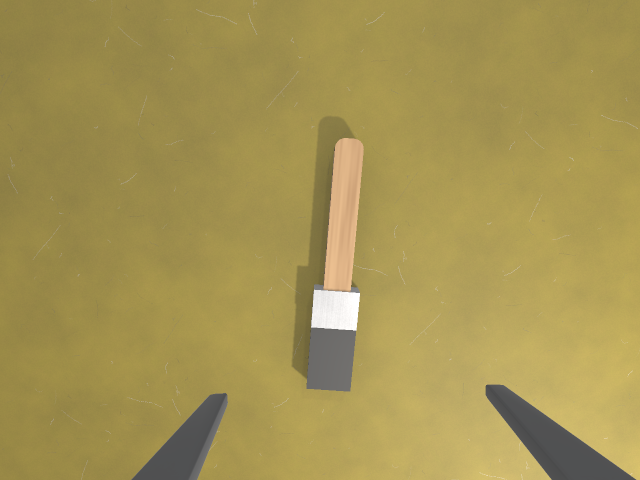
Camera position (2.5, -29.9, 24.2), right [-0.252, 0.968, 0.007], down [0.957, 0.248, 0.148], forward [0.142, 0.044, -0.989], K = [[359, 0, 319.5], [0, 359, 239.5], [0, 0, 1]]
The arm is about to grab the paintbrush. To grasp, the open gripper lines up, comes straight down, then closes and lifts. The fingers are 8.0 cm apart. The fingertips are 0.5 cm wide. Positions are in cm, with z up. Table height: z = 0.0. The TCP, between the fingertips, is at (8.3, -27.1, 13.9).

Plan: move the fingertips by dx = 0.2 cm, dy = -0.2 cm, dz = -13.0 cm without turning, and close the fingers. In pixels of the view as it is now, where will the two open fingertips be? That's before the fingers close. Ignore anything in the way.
(272, 287) and (392, 283)

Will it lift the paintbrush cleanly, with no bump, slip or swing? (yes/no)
yes
